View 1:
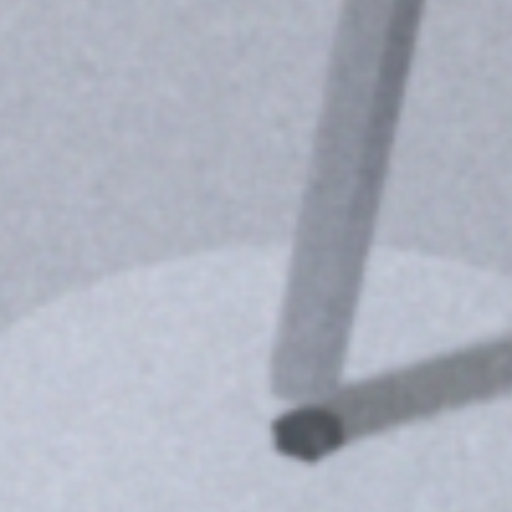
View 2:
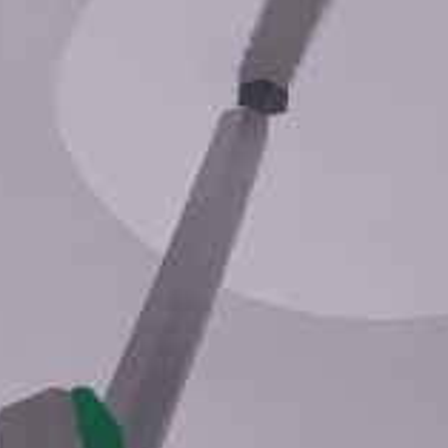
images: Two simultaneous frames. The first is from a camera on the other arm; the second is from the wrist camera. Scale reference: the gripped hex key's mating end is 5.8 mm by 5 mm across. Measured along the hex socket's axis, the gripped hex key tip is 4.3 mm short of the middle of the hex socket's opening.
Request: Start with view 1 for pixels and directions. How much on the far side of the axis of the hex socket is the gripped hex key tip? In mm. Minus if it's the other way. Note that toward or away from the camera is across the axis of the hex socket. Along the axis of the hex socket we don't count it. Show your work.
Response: View 1: tip at (301, 386), hex socket at (308, 433)
View 2: tip at (245, 125), hex socket at (262, 98)
Let g be the gap along the axis, d the offset away from view 1's camera, and s the offset to the right in view 1
s ≈ -0.7 mm
In view 1 it looks 3.5 mm out along the axis: 0.66 g + 0.75 d = 3.5
In view 2 it looks 3.1 mm out along the axis: 0.73 g - 0.37 d - 0.58 s = 3.1
Solving: g = 4.2 mm, d = 1.0 mm
Answer: 1.0
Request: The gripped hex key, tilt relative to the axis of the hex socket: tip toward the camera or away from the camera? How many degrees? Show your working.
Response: Tip at (301, 386)
30 mm back along its center line: (371, 54)
If it were straight, that would be at (311, 88)
The difference has a component of 43.9 px away from the camera
At about 9.15 px/mm, that's 43.9 / 9.15 = 4.8 mm
Its rear end leans asin(4.8 / 30) = 9° that way, so its tip points toward the camera
Answer: toward, 9 degrees
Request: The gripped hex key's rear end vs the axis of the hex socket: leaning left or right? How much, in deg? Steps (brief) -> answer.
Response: Tip at (301, 386)
30 mm back along its center line: (371, 54)
If it were straight, that would be at (311, 88)
The difference has a component of 59.1 px right
At about 14.55 px/mm, that's 59.1 / 14.55 = 4.1 mm
Its rear end leans asin(4.1 / 30) = 8° that way, so its tip points left
Answer: right, 8 degrees
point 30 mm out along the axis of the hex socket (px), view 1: (319, 145)
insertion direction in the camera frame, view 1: [-0.11, 0.75, 0.66]
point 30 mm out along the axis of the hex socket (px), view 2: (206, 336)
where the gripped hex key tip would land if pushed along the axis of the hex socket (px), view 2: (252, 96)
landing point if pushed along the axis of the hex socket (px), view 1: (300, 423)
